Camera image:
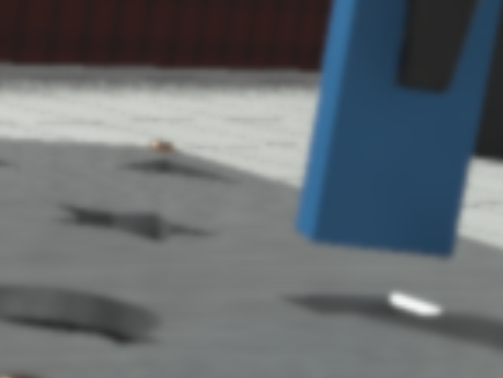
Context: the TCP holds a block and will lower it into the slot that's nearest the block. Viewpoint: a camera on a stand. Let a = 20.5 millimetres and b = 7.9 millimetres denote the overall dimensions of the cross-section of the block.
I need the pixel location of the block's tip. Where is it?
(373, 245)
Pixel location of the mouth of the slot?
(359, 304)
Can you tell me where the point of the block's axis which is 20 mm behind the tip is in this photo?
(399, 101)
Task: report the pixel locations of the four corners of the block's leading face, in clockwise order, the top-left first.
(298, 232), (430, 247), (448, 258), (313, 243)
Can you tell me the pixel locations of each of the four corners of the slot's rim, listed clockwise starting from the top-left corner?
(280, 297), (393, 296), (436, 311), (323, 313)
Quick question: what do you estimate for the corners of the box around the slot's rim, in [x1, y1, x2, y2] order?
[280, 296, 436, 313]
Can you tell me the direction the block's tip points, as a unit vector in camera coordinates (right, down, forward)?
[-0.17, 0.97, 0.16]
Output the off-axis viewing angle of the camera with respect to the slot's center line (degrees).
80°
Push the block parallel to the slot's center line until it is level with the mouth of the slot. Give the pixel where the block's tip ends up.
(364, 302)
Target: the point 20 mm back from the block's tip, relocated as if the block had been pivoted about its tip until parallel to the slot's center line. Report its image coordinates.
(396, 101)
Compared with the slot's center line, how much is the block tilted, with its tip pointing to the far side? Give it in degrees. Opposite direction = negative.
+1
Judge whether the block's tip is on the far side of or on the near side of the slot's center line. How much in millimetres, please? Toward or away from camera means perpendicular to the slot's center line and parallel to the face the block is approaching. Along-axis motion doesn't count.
Unclear from this view: probably between 5.0 mm to the near side and 6.0 mm to the far side. I'd look again from closer, or from another side.
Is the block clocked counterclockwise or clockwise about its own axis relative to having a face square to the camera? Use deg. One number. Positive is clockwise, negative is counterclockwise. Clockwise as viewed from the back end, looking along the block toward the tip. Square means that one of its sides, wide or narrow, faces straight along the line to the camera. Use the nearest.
-21
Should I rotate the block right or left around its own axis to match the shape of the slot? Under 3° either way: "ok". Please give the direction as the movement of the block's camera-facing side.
Right
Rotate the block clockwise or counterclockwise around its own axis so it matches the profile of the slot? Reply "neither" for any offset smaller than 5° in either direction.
Counterclockwise
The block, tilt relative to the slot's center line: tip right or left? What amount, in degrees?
Left, 1°
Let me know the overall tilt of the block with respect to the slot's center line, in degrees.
2°
